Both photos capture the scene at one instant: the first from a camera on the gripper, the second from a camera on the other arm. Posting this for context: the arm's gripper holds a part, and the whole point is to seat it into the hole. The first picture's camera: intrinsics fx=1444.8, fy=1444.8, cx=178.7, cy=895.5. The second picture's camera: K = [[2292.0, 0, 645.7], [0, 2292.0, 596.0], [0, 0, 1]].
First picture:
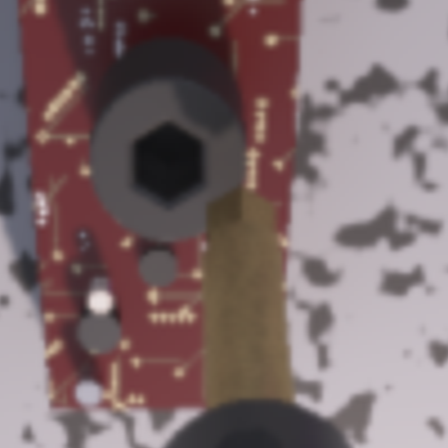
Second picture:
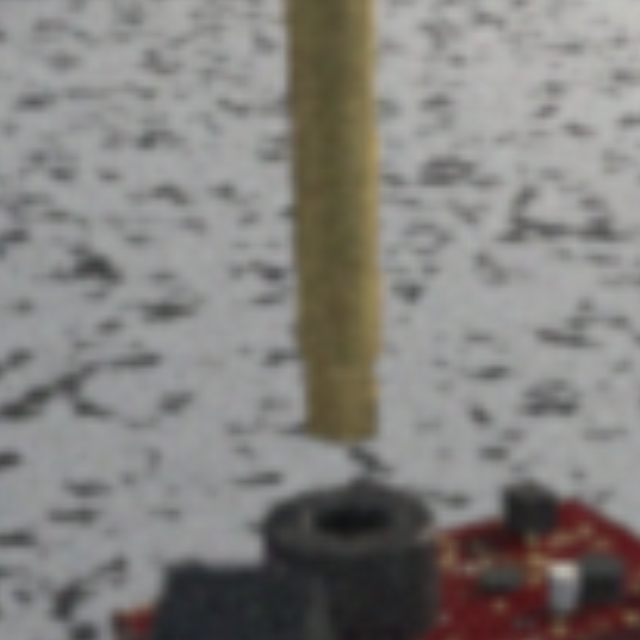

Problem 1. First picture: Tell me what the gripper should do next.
Move the part 9.0 mm left and 4.6 mm toward the camera. Then guide it straight in.
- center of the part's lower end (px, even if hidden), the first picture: (239, 221)
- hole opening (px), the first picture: (168, 164)
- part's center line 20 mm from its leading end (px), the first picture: (244, 301)
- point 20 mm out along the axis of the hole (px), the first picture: (167, 239)
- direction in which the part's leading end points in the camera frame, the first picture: [0.00, -0.77, 0.63]
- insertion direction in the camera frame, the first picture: [0.00, -0.77, 0.63]
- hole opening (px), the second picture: (350, 517)
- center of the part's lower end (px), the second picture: (342, 433)
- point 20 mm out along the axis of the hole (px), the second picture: (345, 353)
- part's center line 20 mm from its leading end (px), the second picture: (337, 270)
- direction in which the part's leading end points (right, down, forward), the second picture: [-0.03, 0.90, 0.43]
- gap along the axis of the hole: 6.6 mm
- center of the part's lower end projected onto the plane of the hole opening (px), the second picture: (343, 484)
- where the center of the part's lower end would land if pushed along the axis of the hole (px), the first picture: (238, 197)
